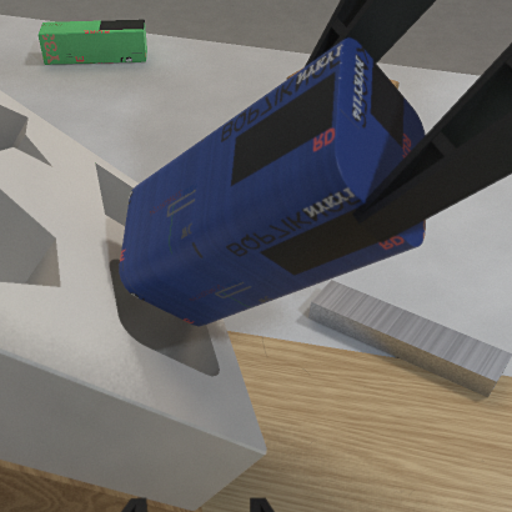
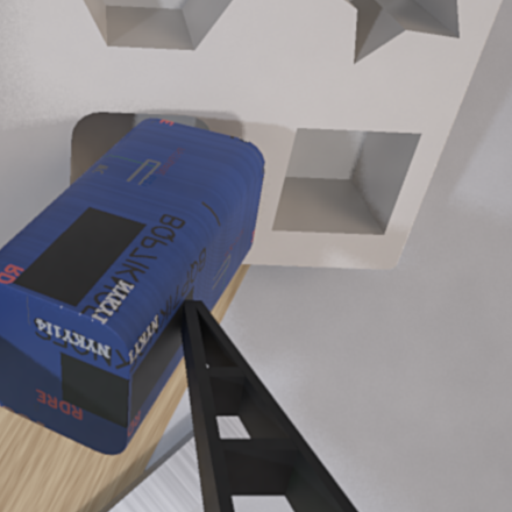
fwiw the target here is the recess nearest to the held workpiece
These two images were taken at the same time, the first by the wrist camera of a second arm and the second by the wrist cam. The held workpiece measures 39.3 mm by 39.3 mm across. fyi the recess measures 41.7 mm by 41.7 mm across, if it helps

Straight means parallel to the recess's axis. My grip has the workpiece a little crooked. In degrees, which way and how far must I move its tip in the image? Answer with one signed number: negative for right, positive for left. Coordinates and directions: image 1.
-16°
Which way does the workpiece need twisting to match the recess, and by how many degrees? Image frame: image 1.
Clockwise, 3°
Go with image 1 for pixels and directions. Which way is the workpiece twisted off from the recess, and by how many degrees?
Counterclockwise, 3°
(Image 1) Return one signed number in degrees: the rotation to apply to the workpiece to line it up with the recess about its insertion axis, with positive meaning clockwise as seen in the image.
3
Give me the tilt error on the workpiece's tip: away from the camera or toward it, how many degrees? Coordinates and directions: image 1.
Away from the camera, 25°
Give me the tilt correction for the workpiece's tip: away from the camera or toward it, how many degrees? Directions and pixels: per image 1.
Toward the camera, 25°
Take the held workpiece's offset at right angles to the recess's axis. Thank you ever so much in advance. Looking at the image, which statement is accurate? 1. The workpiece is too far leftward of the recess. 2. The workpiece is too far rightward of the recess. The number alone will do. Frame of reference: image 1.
1
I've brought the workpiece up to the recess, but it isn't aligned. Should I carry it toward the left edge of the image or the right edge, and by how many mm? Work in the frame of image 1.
The right edge, 11 mm
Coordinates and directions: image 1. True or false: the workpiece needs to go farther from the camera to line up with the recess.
False
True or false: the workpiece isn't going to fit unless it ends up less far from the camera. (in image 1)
True
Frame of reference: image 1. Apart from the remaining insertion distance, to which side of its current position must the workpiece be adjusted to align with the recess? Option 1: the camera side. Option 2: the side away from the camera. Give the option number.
1
